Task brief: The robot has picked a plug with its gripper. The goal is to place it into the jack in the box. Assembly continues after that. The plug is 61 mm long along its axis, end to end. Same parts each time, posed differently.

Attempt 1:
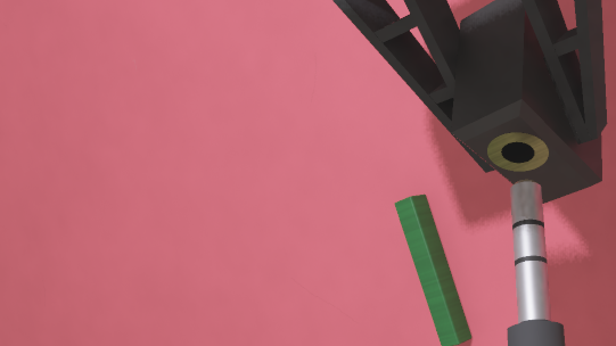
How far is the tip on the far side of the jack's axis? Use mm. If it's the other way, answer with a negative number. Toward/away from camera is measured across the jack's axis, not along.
1.2
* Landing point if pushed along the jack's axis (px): (526, 156)

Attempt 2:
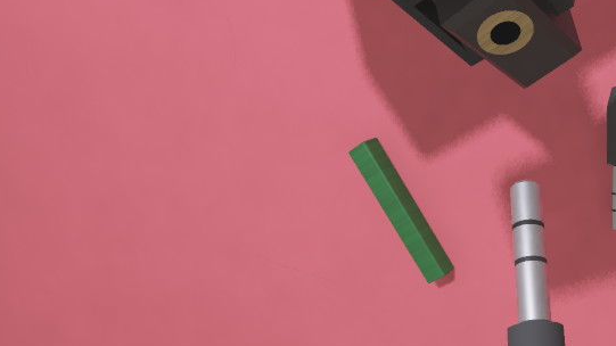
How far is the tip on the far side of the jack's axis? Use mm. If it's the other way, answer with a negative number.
1.2
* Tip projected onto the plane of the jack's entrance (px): (489, 41)
